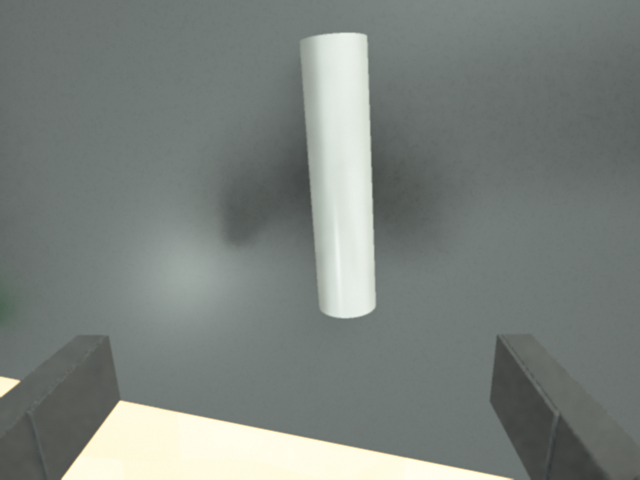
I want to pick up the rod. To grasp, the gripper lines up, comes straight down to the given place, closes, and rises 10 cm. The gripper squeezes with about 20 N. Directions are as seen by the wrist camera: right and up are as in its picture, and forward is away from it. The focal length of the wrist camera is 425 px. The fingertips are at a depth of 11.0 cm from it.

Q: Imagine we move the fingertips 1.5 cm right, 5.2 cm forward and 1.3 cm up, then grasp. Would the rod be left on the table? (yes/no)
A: no
